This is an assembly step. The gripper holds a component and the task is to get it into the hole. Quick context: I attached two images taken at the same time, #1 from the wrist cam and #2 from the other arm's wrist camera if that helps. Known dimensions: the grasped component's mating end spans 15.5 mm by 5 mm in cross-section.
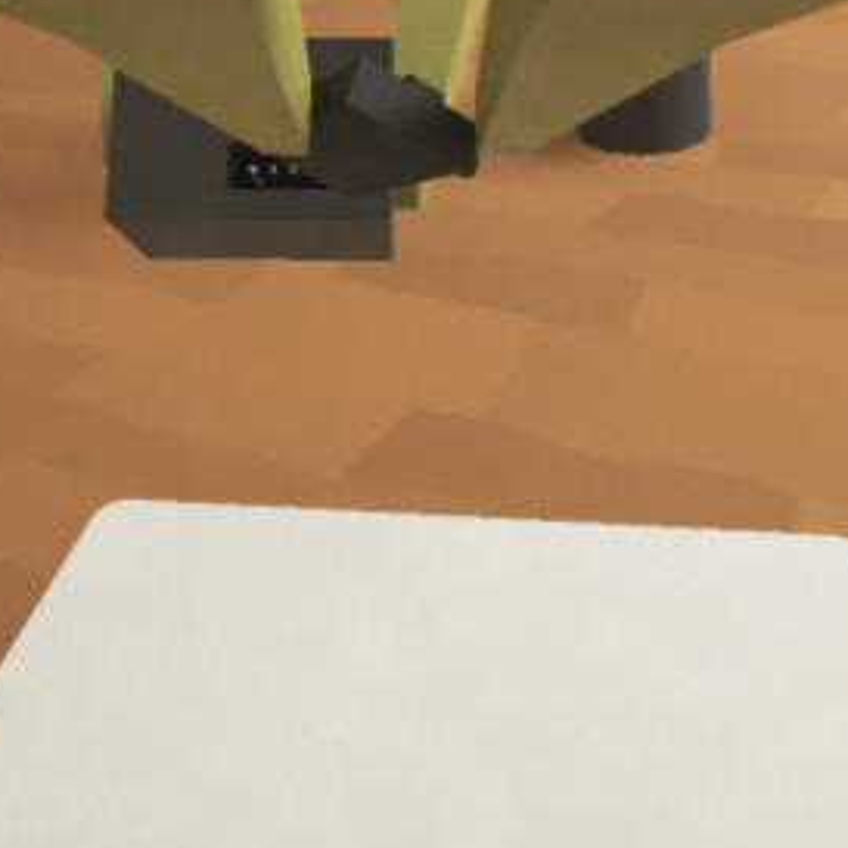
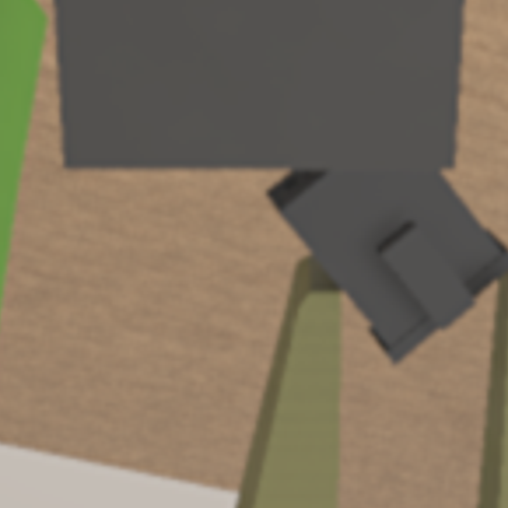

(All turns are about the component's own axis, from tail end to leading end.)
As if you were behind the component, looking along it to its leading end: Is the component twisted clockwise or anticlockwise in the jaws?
Clockwise
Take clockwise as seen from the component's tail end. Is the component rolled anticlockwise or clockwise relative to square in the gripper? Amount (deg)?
Clockwise, 19.6 deg
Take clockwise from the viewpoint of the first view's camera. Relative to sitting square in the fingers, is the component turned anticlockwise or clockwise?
Clockwise
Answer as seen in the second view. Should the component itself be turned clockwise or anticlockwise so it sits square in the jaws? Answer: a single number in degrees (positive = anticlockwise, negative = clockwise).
-19.6
